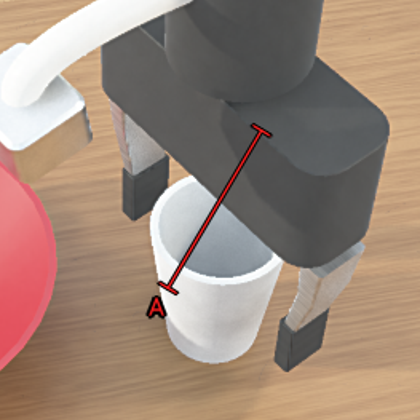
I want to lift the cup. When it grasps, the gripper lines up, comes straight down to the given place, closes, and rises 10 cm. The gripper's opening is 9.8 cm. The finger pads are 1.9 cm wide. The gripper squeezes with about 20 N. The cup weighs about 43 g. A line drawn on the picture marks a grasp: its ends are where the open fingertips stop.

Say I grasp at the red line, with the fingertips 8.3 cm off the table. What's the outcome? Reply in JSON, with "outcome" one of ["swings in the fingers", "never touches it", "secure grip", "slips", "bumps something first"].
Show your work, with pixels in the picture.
Open fingertips: (168, 288) and (261, 130)
Way in: clear.
Between the pads: nothing. They close 0.5 cm short of it.
Answer: {"outcome": "never touches it"}
